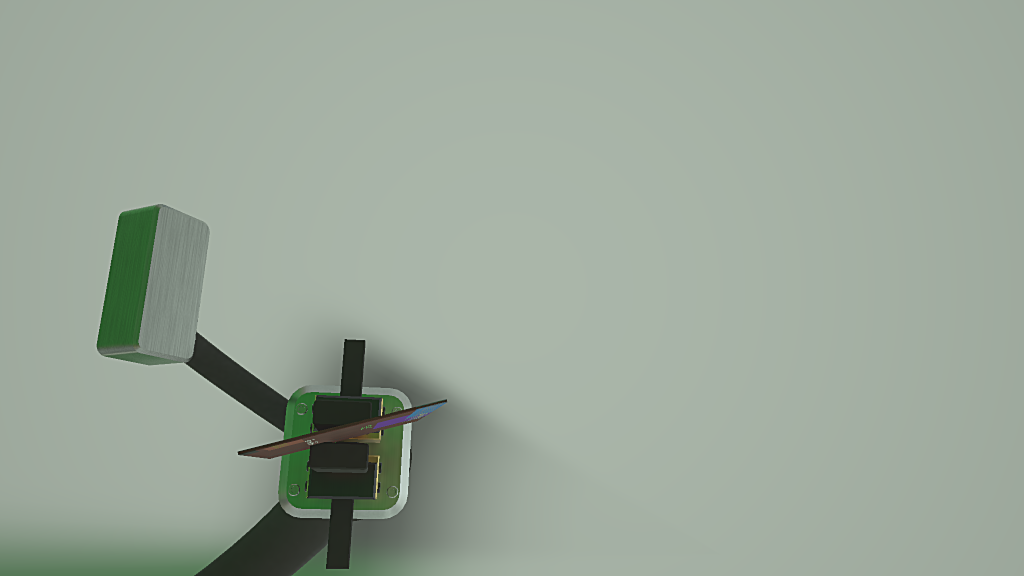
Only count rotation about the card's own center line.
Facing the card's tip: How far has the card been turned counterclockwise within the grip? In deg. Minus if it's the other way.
17
